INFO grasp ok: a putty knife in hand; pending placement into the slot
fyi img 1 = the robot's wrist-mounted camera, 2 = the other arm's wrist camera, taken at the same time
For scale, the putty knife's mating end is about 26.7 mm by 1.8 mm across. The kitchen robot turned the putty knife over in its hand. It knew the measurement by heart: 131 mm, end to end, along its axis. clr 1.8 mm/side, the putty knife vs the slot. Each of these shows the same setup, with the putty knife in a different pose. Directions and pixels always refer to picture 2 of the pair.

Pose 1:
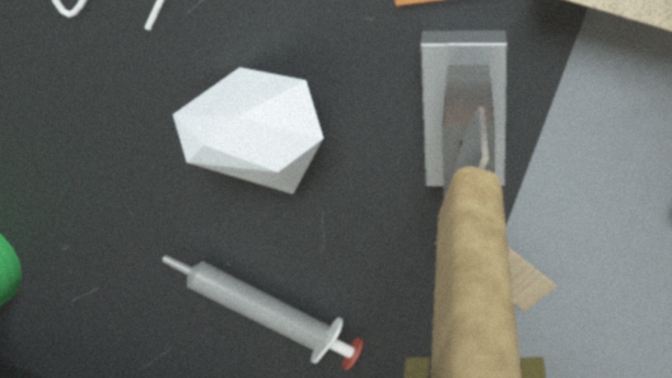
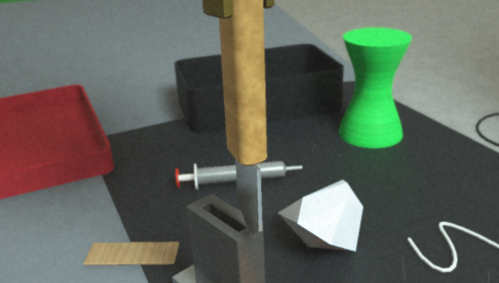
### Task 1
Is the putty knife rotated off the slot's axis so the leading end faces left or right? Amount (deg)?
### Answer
0°

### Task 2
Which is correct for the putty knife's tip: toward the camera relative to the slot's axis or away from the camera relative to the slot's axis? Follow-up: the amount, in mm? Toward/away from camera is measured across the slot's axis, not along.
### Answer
Toward, 15.9 mm
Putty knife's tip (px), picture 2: [250, 228]
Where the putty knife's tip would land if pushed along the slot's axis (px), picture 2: [250, 232]

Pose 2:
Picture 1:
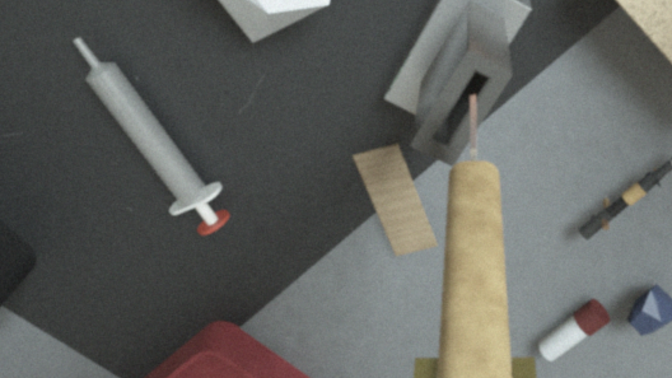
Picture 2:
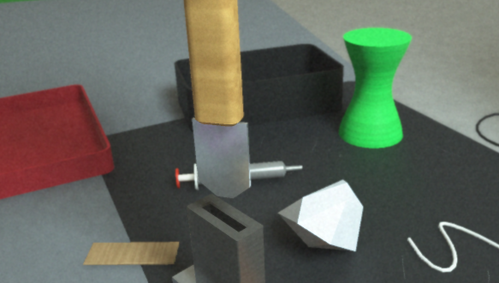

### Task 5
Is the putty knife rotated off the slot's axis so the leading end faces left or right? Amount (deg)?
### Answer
0°

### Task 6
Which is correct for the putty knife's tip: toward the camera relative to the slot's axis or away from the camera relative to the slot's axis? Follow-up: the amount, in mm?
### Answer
Toward, 5.9 mm
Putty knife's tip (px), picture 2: [225, 196]
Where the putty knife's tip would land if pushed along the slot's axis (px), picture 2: [227, 222]
